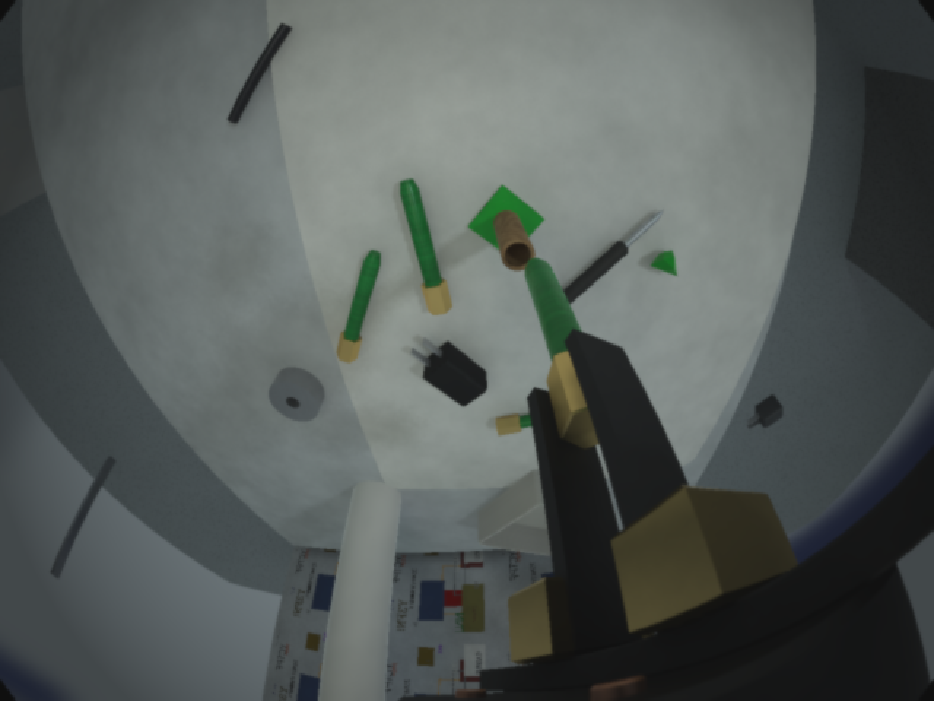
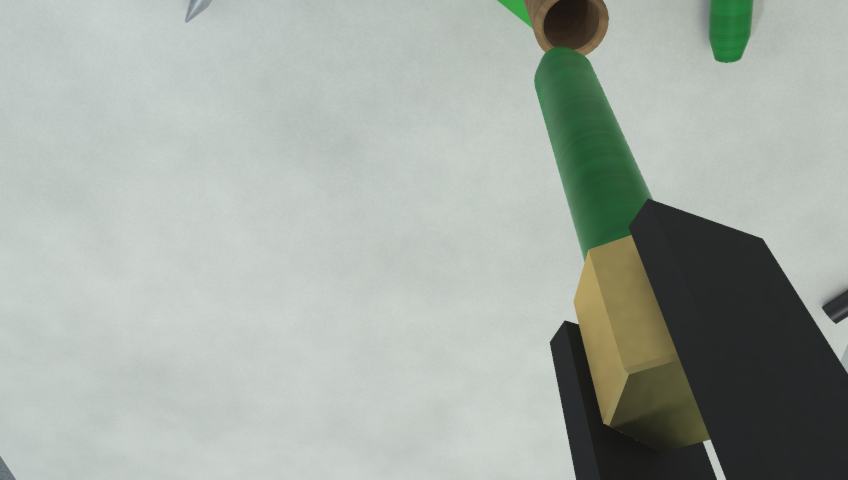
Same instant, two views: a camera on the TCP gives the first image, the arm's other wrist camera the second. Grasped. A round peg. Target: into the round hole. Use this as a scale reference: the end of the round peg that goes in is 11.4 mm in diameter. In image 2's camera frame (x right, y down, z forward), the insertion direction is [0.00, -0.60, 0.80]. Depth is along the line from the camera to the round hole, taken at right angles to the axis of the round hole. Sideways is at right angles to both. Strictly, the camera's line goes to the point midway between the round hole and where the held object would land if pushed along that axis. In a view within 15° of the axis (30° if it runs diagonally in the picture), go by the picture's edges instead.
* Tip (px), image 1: (535, 265)
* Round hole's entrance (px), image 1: (518, 255)
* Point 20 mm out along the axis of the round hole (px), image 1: (524, 273)
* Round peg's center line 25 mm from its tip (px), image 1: (546, 293)
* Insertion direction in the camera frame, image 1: [0.00, -0.60, 0.80]
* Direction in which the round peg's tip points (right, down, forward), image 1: [0.00, -0.60, 0.80]
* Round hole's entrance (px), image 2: (571, 24)
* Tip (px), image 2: (558, 64)
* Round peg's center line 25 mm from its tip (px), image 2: (579, 122)
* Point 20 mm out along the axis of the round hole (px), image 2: (587, 61)
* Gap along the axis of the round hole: 16.9 mm
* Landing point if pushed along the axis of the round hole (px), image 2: (547, 33)
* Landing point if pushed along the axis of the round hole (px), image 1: (529, 251)
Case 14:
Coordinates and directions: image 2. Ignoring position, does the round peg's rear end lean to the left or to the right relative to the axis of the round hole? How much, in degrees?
0.0°
